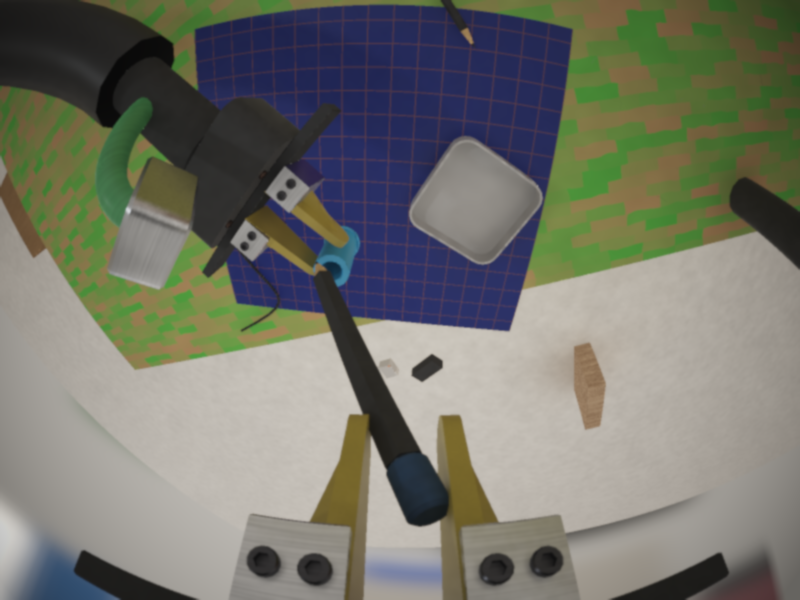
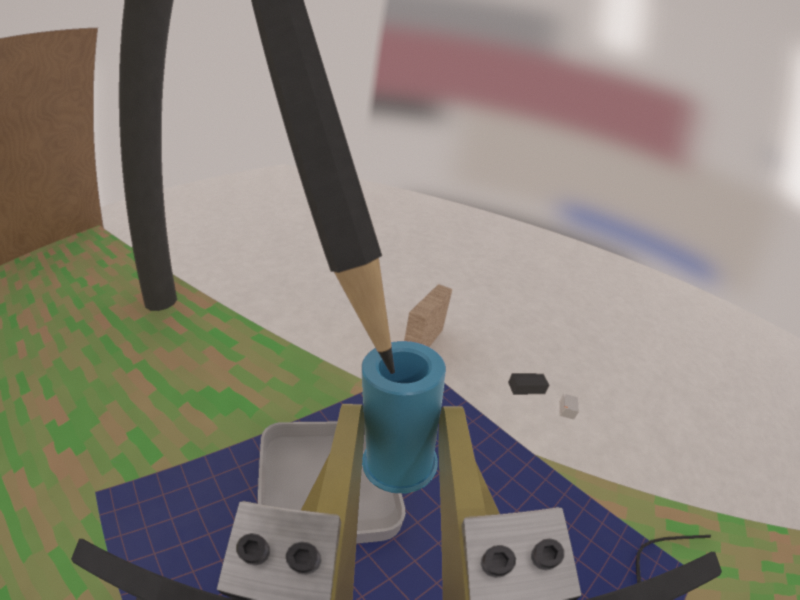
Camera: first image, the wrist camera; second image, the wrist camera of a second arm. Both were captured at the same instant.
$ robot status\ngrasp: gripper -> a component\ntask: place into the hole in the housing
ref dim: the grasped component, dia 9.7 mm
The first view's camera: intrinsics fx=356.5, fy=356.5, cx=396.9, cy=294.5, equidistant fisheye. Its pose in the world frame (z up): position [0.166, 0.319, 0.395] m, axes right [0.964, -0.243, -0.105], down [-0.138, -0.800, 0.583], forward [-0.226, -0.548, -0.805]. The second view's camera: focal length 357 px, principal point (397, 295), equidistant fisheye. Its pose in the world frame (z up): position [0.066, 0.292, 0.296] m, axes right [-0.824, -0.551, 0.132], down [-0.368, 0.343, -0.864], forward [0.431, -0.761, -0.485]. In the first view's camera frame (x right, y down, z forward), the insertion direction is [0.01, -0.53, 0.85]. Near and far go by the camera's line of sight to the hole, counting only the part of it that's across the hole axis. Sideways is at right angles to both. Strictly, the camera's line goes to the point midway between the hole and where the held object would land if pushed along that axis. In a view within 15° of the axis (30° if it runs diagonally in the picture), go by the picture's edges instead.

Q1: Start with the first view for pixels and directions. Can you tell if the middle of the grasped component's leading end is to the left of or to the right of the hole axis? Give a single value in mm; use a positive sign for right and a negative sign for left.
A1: -8.7

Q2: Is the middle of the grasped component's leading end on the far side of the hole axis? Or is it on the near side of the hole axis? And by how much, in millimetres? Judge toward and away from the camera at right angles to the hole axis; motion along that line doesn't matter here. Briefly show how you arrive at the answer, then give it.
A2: The first view: leading end at (316, 262), hole at (331, 271)
The second view: leading end at (392, 372), hole at (403, 364)
Let g be the gap along the axis, d the offset away from the first view's camera, and s the offset to the right in the first view
s ≈ -8.7 mm
In the first view it looks -1.9 mm out along the axis: 0.5 g + 0.86 d + 0.04 s = -1.9
In the second view it looks -1.7 mm out along the axis: 0.78 g + 0.21 d + 0.6 s = -1.7
Solving: g = 5.9 mm, d = -5.3 mm
So: Near side, 5.3 mm

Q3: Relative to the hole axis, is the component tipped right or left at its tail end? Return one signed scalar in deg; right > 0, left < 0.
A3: 16

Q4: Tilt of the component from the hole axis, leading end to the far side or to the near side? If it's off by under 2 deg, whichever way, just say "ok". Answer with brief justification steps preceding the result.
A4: Leading end at (316, 262)
50 mm back along its center line: (335, 308)
If it were straight, that would be at (290, 322)
The difference has a component of 24.2 px to the near side
At about 2.11 px/mm, that's 24.2 / 2.11 = 11.5 mm
Its tail end leans asin(11.5 / 50) = 13° that way, so its leading end points to the far side
So: Far side
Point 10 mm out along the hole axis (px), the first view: (327, 281)
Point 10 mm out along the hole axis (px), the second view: (405, 327)
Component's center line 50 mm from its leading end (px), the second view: (308, 112)
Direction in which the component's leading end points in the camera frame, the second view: [0.28, 0.92, 0.26]
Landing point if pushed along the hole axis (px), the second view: (392, 394)
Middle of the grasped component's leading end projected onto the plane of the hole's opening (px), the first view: (319, 257)

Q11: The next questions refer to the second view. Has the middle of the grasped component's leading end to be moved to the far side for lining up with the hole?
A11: Yes

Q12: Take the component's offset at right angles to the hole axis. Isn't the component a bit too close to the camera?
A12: Yes

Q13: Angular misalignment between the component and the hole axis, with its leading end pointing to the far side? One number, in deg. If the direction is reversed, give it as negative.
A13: -12

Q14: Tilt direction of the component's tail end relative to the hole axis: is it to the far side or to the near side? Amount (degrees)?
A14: Far side, 12 deg
